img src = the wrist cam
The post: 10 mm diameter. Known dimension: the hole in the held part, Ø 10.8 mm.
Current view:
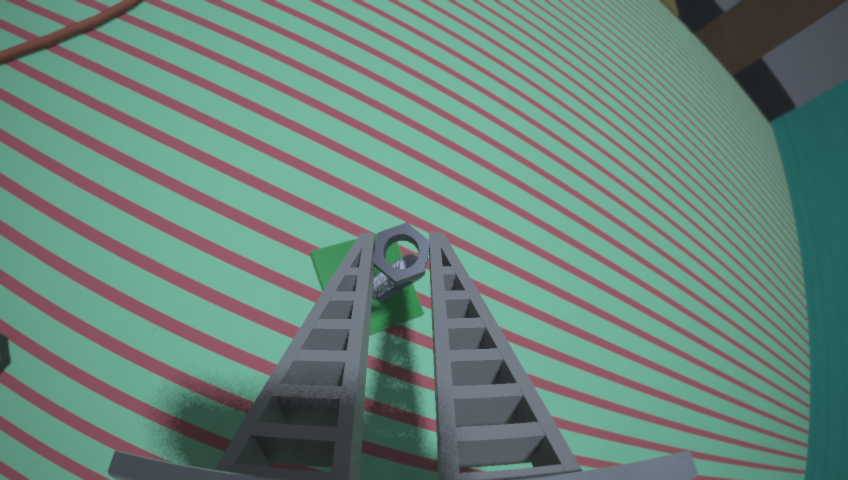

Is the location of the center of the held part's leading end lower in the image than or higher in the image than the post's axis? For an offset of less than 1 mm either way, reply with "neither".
neither
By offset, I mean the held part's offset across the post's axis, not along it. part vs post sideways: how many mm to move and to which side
7 mm, right
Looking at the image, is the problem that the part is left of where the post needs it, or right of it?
It's left of it.
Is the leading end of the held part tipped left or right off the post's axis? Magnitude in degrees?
Right, 24 degrees
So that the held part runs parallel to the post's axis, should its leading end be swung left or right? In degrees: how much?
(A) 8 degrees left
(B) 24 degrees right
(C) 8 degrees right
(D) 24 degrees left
D
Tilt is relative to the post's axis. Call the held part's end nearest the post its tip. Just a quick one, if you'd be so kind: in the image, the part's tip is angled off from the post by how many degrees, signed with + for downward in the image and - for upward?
-5°
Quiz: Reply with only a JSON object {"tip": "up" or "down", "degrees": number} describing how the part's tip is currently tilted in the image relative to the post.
{"tip": "up", "degrees": 5}
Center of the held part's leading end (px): (402, 257)
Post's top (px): (412, 267)
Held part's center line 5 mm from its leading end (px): (401, 253)
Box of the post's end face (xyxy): [399, 253, 425, 280]
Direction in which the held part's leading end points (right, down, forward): [-0.01, 0.25, 0.97]
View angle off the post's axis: 28 degrees
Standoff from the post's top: 7 mm
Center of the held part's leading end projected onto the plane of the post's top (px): (394, 263)
